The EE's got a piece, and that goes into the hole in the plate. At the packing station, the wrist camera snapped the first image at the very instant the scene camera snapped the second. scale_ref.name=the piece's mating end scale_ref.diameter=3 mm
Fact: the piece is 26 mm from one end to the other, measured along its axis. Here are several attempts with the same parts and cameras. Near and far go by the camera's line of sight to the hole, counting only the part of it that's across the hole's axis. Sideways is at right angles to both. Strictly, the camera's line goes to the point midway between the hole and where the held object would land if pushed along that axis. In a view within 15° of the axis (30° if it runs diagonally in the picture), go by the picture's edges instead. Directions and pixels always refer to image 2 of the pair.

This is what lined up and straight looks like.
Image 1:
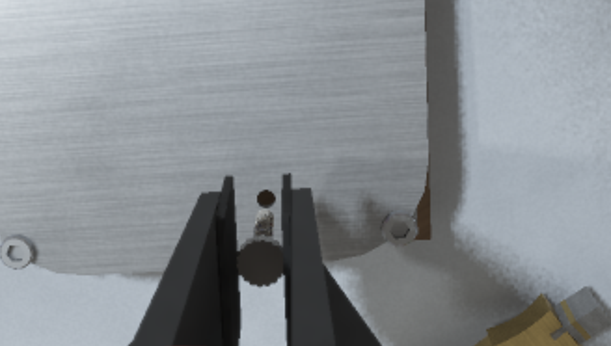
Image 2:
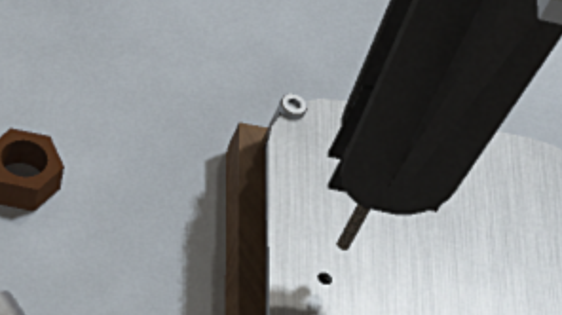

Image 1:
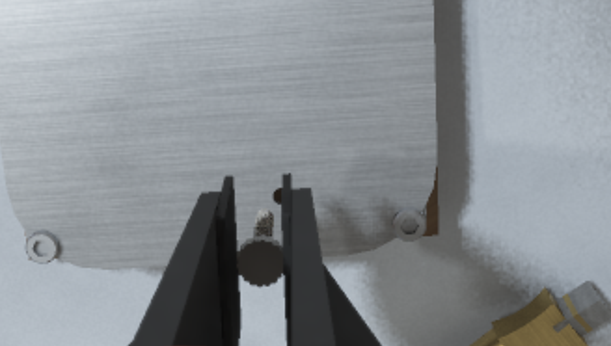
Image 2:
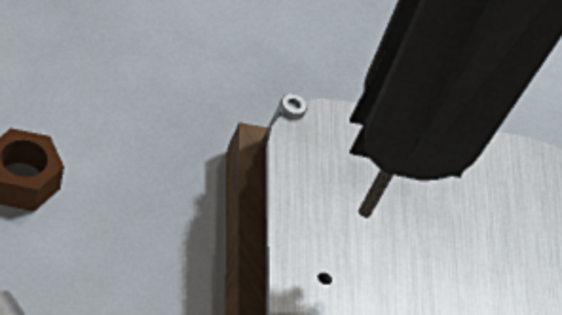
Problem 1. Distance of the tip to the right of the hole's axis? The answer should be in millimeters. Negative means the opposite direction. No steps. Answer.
0.7
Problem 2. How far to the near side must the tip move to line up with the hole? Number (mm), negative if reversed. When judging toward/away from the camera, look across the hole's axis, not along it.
3.1
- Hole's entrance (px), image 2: (324, 278)

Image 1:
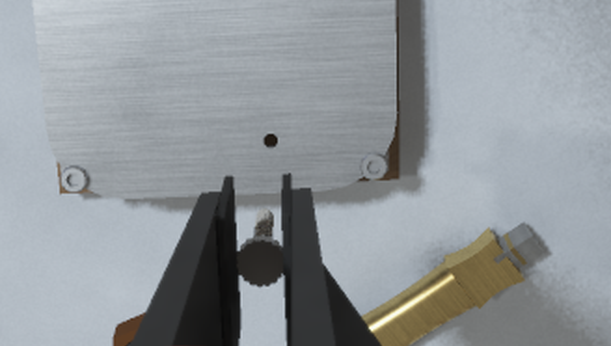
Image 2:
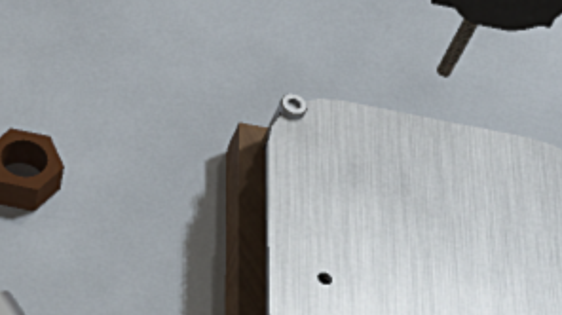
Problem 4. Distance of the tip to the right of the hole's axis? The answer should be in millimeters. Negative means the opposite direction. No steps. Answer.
1.0
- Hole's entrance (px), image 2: (324, 278)
